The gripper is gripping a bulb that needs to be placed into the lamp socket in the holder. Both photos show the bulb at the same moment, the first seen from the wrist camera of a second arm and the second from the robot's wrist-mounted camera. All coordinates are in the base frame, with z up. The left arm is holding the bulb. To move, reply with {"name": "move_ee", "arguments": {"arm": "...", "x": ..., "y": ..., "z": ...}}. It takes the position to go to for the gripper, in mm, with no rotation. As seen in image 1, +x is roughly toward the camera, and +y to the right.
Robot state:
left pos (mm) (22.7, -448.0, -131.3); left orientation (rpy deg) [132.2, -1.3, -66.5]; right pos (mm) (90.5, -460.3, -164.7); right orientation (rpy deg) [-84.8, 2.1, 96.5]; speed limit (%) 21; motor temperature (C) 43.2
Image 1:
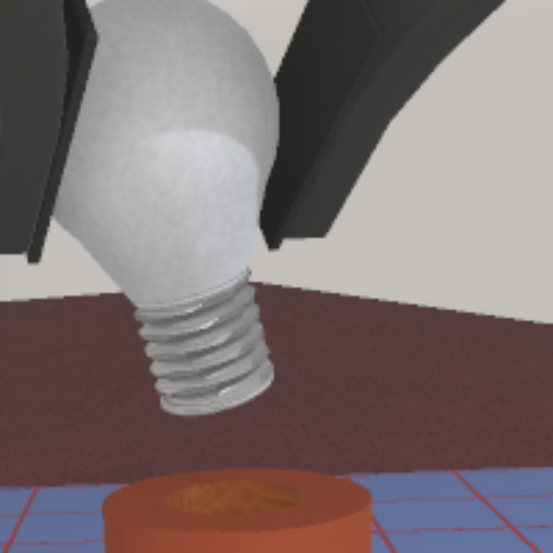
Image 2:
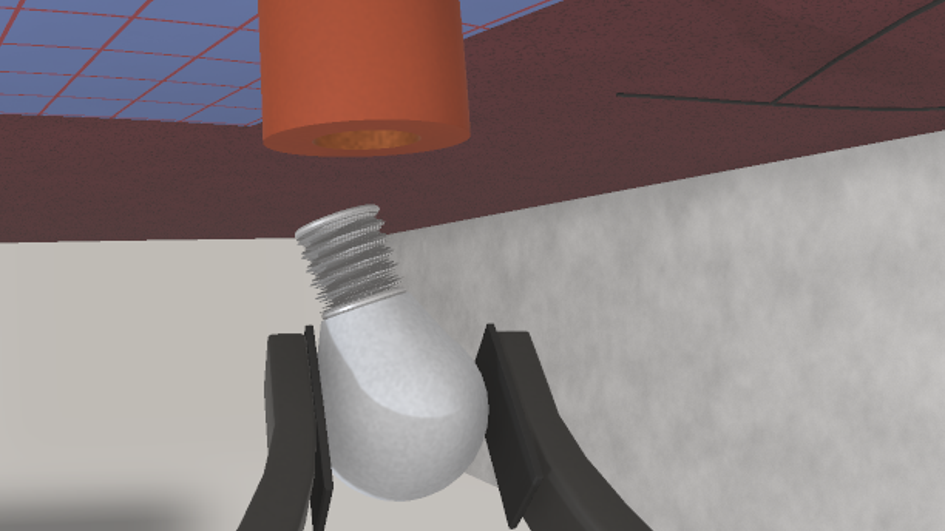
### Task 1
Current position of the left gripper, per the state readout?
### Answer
(22.7, -448.0, -131.3)
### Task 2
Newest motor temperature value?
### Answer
43.2 C
